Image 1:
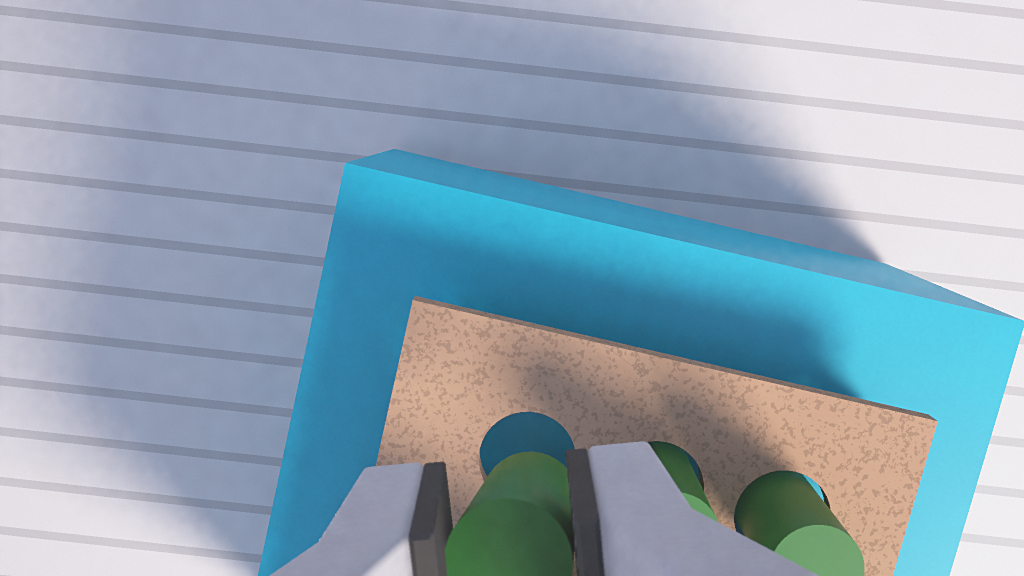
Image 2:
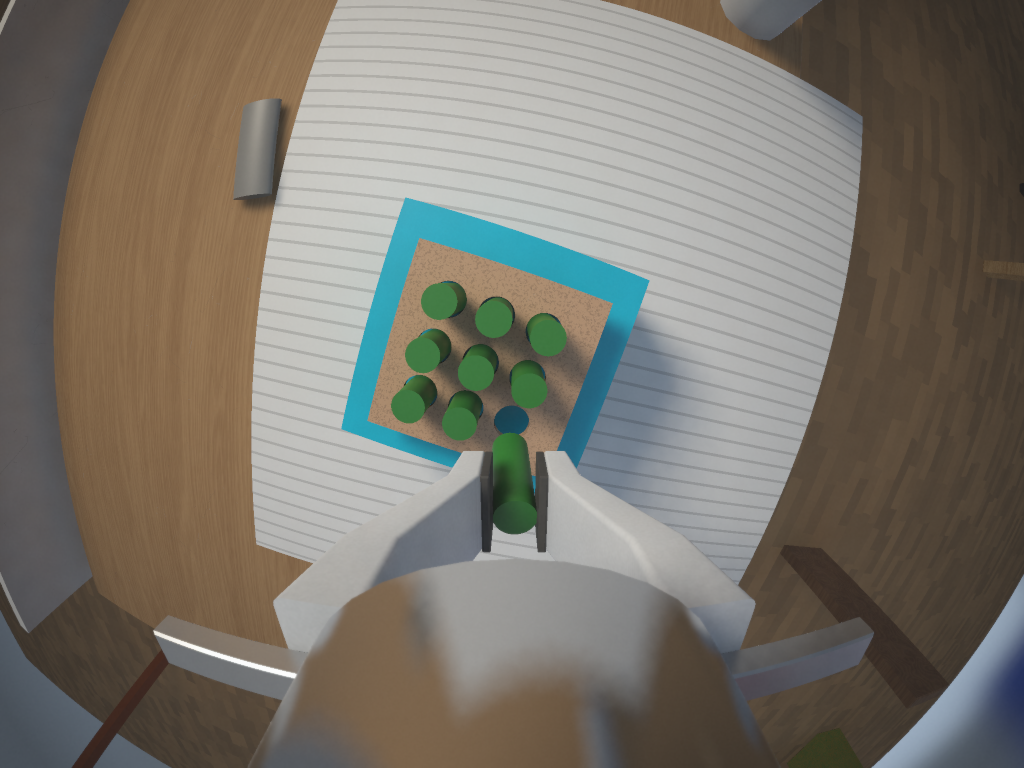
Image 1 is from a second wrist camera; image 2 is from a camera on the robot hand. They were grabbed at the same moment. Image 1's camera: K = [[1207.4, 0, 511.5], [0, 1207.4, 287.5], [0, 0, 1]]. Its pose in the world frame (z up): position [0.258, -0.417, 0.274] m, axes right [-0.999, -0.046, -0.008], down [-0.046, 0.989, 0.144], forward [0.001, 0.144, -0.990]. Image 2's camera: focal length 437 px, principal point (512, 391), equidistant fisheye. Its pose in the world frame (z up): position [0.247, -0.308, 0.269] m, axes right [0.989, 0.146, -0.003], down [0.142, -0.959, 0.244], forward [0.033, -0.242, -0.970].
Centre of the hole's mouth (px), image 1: (527, 459)
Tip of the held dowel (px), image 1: (530, 500)
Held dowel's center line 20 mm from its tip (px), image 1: (520, 527)
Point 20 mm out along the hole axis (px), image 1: (528, 500)
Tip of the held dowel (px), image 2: (509, 448)
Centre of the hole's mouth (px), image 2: (511, 422)
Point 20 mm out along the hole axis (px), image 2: (511, 439)
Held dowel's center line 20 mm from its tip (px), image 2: (512, 479)
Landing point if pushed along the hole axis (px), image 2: (510, 426)
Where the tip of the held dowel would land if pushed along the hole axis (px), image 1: (529, 448)
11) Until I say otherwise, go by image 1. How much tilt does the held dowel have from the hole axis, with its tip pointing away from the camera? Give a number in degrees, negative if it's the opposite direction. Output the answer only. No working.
+9
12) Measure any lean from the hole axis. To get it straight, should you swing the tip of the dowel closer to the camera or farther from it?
closer
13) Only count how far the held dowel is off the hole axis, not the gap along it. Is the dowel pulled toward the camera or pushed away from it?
pulled
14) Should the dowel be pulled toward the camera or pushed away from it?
pushed
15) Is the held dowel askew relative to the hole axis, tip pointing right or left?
Right
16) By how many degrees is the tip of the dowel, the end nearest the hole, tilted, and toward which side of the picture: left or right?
3° to the right
